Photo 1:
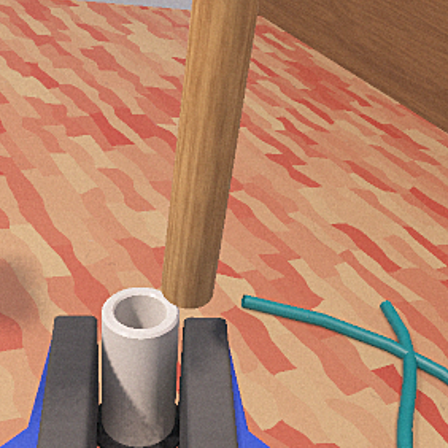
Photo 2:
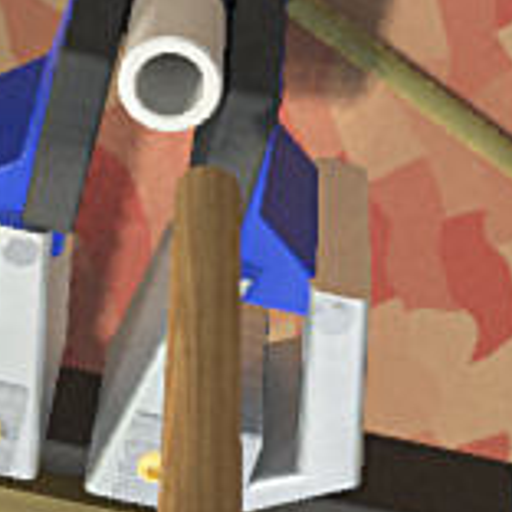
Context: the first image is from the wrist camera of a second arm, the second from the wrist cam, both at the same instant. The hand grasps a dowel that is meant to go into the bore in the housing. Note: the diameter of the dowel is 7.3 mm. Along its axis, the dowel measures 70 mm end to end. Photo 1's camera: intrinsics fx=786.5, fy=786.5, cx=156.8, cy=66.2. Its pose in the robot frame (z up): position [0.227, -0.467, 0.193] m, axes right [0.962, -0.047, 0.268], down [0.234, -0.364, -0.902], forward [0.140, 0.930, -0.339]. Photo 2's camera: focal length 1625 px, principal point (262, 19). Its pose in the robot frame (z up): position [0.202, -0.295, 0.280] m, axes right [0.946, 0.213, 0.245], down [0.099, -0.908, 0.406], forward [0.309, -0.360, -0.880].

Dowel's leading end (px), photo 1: (187, 288)
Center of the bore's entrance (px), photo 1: (140, 309)
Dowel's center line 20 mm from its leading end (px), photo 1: (202, 173)
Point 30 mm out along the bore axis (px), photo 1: (144, 130)
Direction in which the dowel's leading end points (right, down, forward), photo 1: [-0.08, 0.86, 0.51]
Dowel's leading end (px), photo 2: (207, 192)
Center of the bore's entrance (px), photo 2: (170, 85)
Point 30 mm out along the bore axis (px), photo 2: (156, 213)
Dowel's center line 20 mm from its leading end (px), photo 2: (204, 315)
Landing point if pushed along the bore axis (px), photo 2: (209, 153)
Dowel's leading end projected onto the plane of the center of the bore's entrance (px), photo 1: (184, 343)
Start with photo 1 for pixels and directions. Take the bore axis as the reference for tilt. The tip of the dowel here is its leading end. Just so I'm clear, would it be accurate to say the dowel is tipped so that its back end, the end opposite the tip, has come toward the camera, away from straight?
Yes
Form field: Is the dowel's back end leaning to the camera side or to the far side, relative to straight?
The back end leans 9° to the camera side.
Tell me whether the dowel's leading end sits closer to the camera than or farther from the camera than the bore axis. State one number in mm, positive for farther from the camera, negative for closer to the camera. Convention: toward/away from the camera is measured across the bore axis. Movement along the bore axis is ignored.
-7.0
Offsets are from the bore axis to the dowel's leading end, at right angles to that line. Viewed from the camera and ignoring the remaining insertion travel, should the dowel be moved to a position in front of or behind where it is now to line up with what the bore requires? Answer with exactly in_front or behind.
behind
